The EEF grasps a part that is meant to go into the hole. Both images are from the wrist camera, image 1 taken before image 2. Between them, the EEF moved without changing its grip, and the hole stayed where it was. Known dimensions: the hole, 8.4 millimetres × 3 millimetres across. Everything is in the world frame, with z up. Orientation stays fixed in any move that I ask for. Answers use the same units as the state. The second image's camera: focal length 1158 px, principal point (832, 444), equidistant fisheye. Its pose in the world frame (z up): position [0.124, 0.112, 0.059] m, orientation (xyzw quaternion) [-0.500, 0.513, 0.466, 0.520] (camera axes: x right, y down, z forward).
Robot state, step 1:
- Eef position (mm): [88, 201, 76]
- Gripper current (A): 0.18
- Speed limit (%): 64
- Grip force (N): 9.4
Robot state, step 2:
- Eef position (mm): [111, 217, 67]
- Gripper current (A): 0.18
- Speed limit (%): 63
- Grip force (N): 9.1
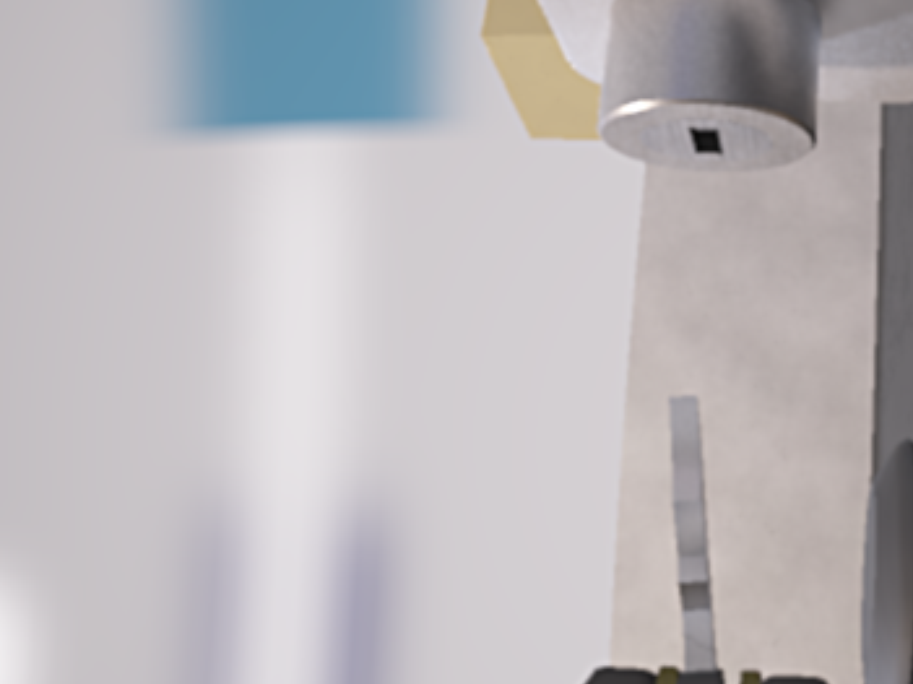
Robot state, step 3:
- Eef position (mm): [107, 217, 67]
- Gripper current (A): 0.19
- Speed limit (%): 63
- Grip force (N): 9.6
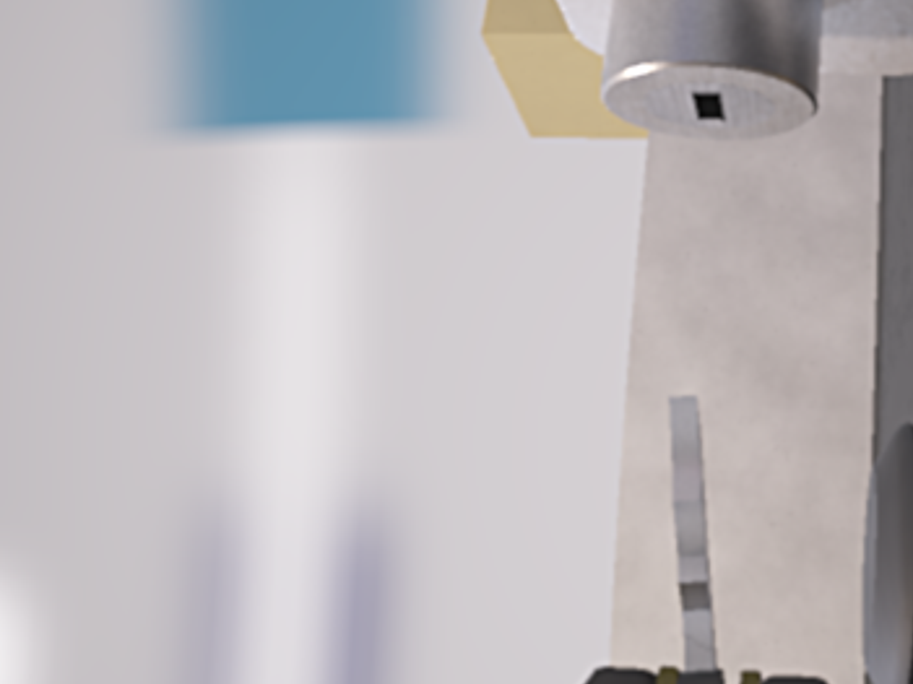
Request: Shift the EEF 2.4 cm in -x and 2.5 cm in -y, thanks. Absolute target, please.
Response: [83, 192, 67]

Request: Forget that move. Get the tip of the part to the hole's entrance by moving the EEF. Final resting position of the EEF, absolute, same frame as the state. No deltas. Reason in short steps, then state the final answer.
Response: Now at [107, 217, 67]
Move by [32, 7, 0]
x: 107 + 32 = 139
y: 217 + 7 = 224
z: 67 + 0 = 67
Final answer: [139, 224, 67]
